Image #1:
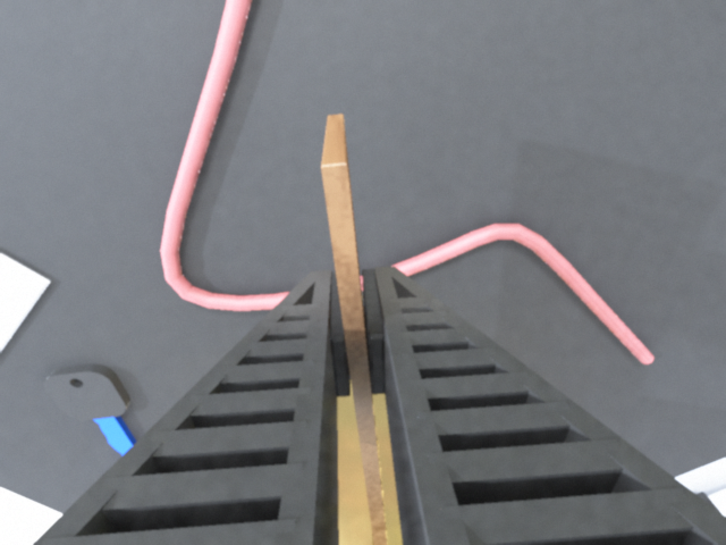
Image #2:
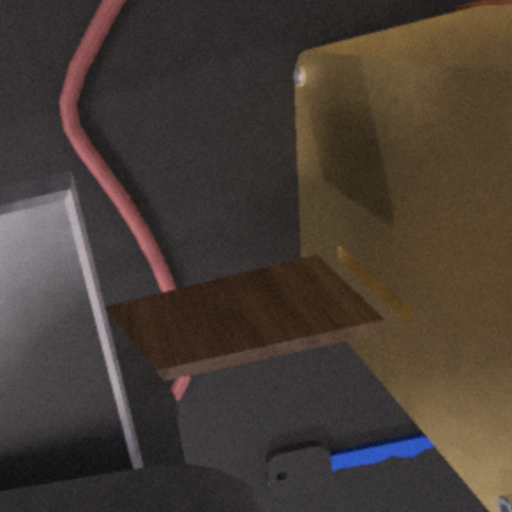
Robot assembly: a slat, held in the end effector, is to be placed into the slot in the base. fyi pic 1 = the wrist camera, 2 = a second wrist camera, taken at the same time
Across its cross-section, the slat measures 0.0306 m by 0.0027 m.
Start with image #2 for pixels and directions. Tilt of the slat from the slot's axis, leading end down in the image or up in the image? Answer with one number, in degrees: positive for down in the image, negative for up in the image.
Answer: -2
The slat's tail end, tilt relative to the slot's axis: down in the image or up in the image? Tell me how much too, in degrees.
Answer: 2° down
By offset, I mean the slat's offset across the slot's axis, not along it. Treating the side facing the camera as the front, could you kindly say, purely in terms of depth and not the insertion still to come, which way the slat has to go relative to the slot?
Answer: Toward the back
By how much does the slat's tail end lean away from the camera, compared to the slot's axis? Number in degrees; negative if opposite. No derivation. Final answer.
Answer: 1
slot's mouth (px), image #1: [376, 494]
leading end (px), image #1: [376, 489]
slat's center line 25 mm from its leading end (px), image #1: [368, 422]
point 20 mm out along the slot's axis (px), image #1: [374, 445]
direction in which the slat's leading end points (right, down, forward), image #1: [0.08, 0.85, 0.51]
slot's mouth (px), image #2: [370, 280]
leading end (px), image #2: [347, 288]
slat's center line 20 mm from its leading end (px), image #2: [248, 311]
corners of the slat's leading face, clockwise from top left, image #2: [318, 254], [385, 319], [385, 332], [318, 264]
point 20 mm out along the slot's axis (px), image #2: [270, 300]
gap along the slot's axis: 5 mm
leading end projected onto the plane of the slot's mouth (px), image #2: [374, 283]
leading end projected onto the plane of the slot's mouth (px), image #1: [376, 500]
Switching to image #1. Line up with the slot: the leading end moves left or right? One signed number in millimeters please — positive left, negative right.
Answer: 0
